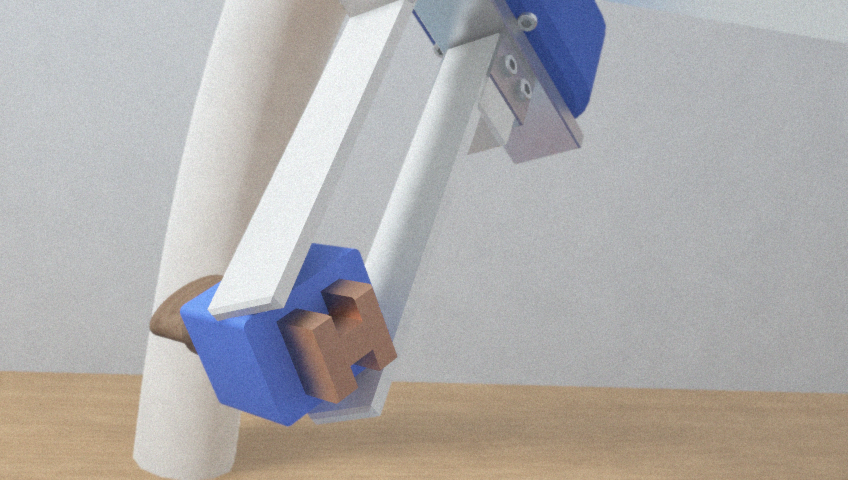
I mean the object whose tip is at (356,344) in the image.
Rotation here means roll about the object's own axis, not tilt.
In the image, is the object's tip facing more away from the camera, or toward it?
Toward
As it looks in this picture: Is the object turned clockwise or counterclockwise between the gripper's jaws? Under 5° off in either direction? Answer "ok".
Clockwise
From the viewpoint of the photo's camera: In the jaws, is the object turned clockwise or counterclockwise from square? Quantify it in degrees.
20° clockwise
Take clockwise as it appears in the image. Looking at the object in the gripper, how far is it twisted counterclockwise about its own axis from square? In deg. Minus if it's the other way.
-20
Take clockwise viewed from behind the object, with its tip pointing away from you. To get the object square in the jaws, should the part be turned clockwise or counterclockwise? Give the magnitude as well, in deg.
20° clockwise
